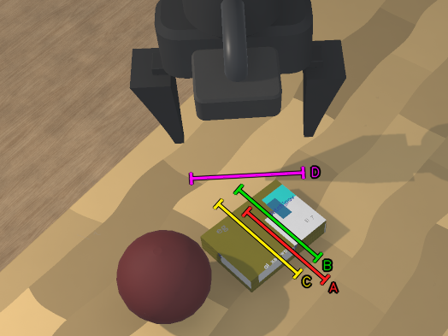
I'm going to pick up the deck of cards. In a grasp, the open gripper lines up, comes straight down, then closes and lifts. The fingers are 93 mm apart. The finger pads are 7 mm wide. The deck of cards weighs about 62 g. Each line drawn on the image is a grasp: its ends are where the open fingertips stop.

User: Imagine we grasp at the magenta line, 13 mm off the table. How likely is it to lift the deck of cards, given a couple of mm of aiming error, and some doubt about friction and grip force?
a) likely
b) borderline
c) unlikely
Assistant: c
